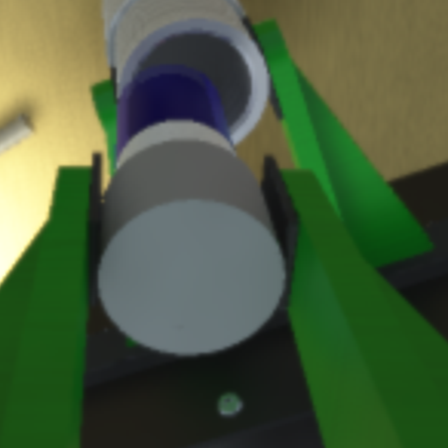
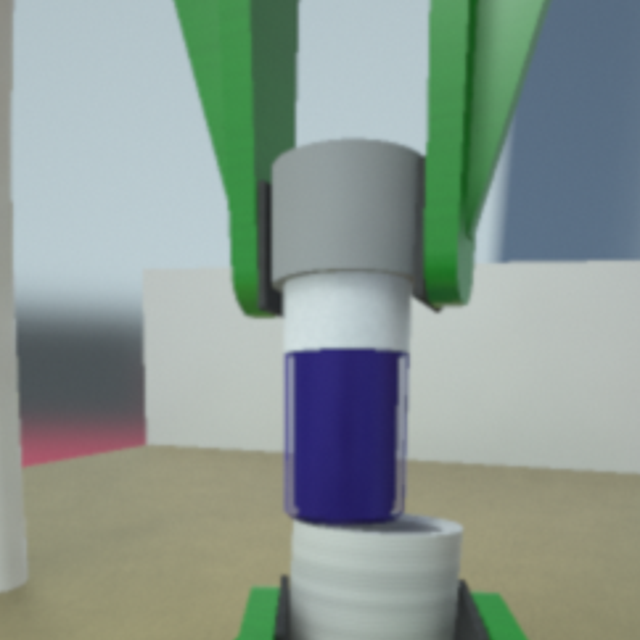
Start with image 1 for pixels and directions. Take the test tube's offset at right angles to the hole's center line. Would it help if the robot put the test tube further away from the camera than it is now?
No
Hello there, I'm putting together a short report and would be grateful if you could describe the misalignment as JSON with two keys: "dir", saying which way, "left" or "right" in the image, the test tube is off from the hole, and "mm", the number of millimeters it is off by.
{"dir": "left", "mm": 5}
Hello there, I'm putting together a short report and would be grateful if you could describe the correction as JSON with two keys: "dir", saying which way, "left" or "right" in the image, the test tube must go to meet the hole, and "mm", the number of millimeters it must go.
{"dir": "right", "mm": 5}
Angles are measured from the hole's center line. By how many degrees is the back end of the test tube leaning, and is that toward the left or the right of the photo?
2°, toward the left.
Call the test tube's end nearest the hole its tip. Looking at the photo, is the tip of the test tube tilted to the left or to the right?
To the right.
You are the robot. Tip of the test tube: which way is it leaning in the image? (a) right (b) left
a
